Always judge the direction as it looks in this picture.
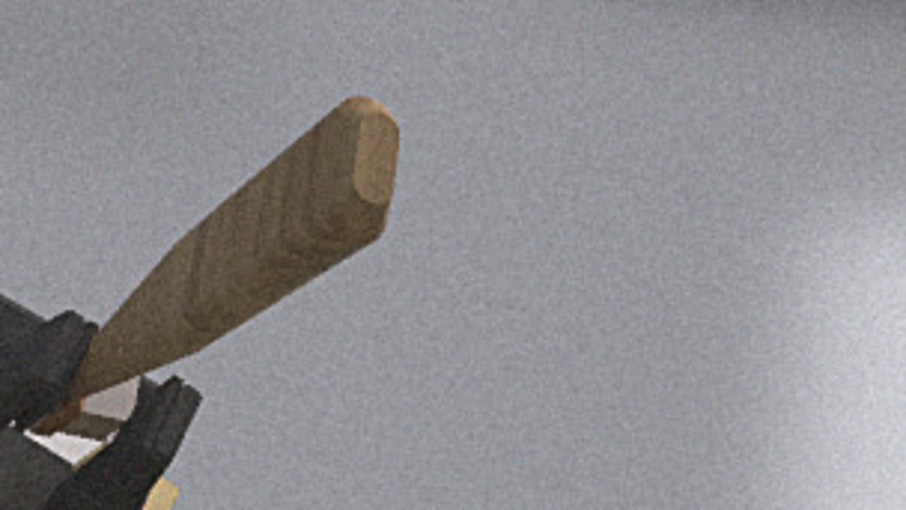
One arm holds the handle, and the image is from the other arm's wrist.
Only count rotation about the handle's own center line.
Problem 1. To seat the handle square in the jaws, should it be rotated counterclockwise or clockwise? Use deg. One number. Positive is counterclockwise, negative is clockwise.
-19.7
